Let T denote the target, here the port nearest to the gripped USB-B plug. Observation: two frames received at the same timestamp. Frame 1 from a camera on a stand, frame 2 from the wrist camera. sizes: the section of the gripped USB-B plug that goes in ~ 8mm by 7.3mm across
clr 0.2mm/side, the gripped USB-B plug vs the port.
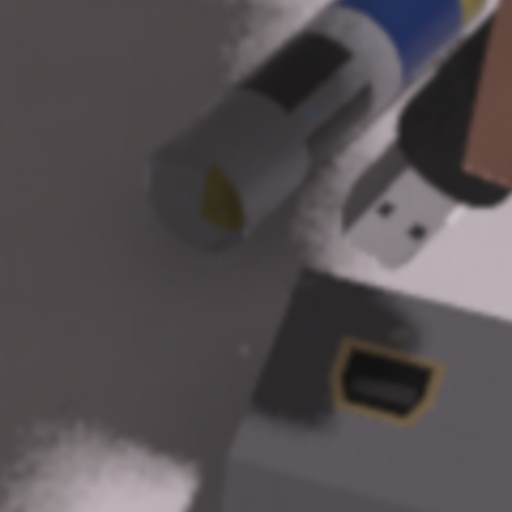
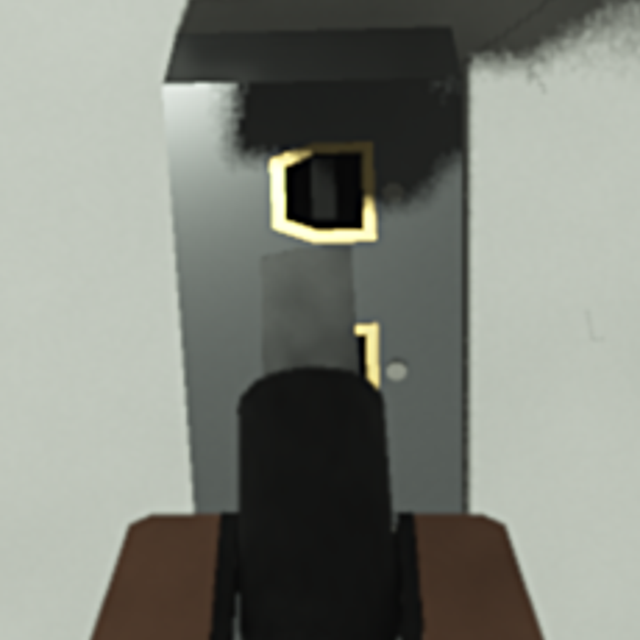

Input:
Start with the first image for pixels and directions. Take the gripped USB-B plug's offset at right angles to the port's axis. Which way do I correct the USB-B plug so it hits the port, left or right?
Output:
right

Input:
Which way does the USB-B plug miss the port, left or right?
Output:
left

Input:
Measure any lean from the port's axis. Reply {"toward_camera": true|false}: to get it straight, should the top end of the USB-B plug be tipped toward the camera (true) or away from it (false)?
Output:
{"toward_camera": false}

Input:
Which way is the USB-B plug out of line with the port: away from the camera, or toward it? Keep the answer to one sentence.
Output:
It is out of line toward the camera.

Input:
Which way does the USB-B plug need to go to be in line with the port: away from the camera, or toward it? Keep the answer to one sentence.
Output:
It needs to go away from the camera.

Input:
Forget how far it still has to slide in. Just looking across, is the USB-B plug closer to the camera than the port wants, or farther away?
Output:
closer

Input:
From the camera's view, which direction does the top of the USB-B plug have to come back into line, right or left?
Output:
Left

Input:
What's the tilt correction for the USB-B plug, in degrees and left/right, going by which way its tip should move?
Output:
27° right

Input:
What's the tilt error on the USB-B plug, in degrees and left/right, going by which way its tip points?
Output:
27° left
